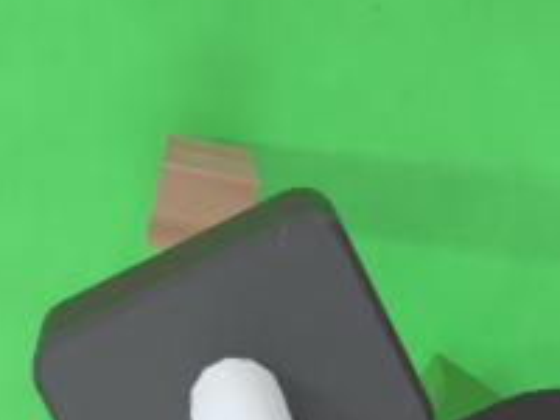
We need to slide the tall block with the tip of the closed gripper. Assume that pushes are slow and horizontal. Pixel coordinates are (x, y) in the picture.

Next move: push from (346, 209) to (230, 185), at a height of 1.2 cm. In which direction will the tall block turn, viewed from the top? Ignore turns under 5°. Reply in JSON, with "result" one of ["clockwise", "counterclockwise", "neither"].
{"result": "neither"}
